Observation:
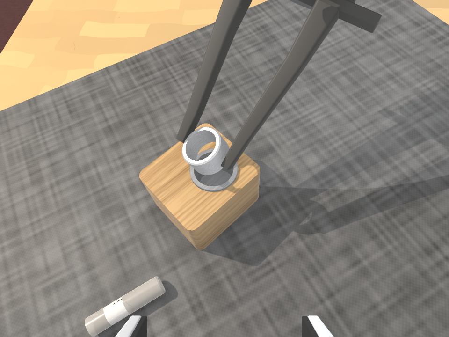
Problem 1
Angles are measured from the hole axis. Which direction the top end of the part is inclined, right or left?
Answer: It is inclined to the left.
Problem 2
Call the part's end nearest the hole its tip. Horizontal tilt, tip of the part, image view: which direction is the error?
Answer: Right
